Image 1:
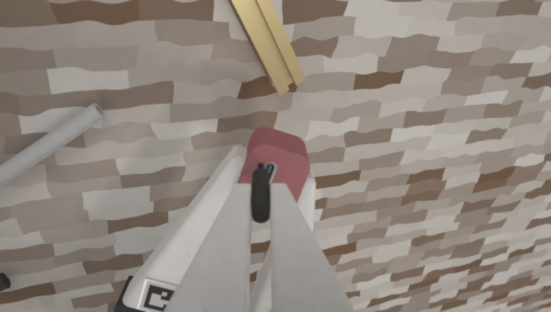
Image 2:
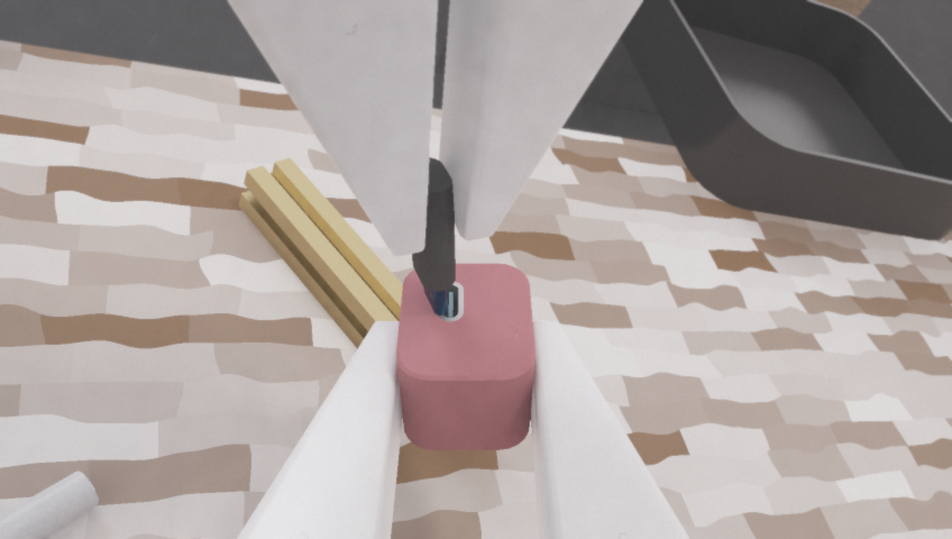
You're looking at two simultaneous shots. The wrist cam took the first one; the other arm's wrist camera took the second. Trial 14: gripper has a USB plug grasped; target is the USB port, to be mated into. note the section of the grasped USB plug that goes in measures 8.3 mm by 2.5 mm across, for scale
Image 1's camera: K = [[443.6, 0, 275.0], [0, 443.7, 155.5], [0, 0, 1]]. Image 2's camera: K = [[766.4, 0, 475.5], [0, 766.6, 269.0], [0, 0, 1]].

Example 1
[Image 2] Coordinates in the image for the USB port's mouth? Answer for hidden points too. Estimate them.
x=450, y=301

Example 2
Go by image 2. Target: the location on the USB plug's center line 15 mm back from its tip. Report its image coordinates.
x=432, y=238

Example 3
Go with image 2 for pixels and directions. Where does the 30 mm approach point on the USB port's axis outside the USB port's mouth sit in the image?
x=446, y=165

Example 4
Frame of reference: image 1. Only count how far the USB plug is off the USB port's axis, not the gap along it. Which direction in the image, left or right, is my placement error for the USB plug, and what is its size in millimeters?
Left, 2.7 mm

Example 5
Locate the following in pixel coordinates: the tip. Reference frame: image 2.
x=435, y=301

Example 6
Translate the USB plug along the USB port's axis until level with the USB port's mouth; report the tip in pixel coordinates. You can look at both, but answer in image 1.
x=261, y=172

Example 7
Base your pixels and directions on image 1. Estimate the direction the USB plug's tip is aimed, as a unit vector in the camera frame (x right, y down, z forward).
[-0.02, -0.40, 0.92]

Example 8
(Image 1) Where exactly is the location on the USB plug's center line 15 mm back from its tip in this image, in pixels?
x=260, y=190

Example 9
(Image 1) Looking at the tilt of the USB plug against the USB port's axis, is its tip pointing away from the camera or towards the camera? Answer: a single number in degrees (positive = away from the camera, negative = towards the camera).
0

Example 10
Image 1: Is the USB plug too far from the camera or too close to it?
Too close to the camera, by 0.8 mm.

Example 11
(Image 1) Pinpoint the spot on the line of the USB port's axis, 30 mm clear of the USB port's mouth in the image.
x=268, y=214

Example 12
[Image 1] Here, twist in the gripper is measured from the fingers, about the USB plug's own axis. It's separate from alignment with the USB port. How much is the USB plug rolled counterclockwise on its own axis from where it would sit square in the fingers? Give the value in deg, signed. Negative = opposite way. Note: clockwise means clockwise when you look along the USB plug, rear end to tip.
2

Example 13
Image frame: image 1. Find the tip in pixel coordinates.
x=261, y=172

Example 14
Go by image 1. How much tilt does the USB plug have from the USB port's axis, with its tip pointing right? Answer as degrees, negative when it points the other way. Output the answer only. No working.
0

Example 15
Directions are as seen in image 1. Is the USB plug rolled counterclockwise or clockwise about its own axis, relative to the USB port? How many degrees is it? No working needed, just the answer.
21 degrees counterclockwise

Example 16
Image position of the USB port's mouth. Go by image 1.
x=268, y=173

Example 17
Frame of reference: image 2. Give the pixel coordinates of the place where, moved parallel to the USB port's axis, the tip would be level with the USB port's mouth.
x=435, y=301
